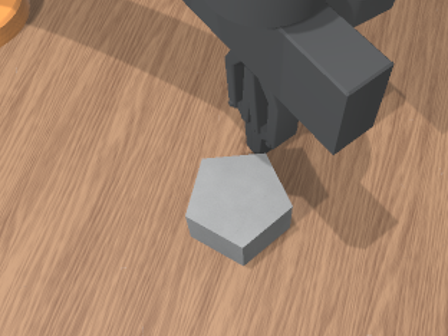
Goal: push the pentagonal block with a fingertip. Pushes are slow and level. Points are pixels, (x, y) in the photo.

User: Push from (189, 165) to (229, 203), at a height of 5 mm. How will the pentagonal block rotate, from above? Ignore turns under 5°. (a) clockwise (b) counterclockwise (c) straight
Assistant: c
